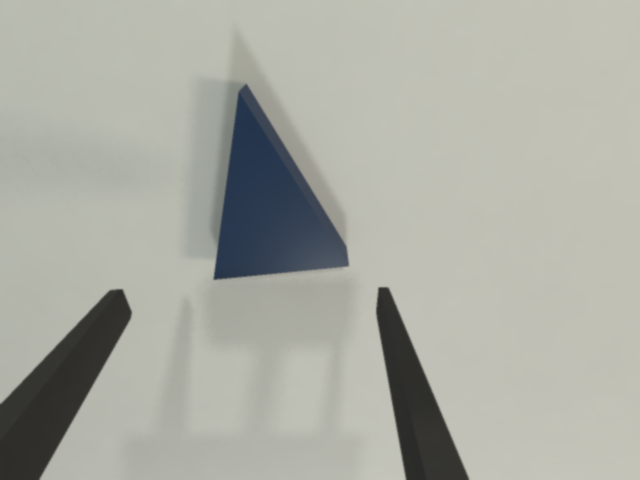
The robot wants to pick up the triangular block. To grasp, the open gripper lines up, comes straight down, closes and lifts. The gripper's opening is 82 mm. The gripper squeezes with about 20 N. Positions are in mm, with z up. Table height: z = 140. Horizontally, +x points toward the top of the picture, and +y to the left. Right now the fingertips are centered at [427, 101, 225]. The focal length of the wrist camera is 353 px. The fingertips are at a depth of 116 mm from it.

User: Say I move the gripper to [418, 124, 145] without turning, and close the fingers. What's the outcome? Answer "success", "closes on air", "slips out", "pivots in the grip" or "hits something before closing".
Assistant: hits something before closing
